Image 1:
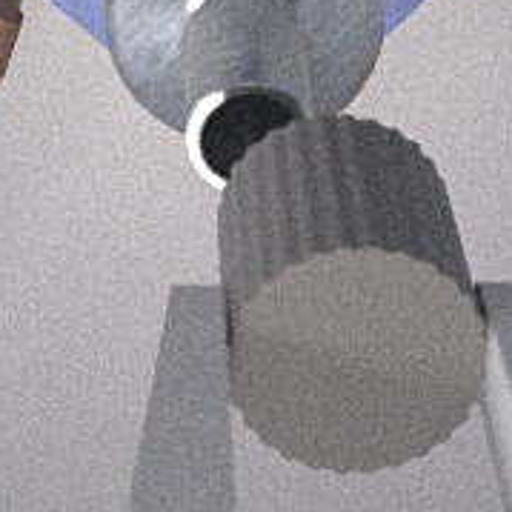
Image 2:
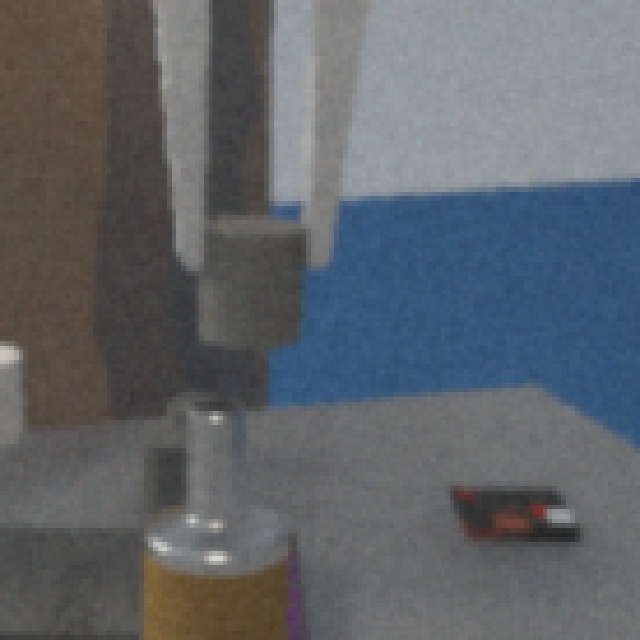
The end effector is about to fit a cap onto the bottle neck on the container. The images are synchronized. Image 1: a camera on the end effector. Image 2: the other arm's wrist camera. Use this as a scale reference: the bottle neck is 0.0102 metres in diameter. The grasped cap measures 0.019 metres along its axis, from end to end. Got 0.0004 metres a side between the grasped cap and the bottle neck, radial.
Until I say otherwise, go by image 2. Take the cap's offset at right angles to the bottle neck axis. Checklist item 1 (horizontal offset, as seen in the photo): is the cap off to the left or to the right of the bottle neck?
Right
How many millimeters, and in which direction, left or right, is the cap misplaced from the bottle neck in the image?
5.9 mm, right
